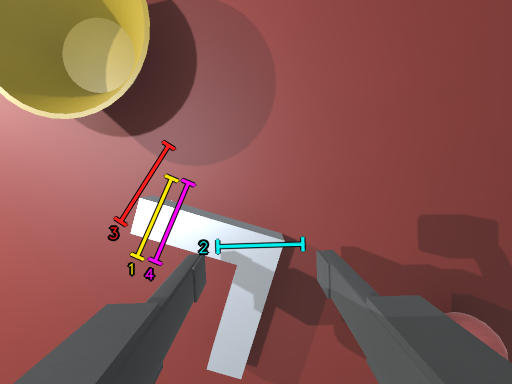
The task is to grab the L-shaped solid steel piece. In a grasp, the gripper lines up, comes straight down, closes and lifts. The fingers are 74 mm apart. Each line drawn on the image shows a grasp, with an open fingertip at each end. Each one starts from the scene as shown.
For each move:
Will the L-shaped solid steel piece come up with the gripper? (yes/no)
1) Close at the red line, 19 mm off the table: no
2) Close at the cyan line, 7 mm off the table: no
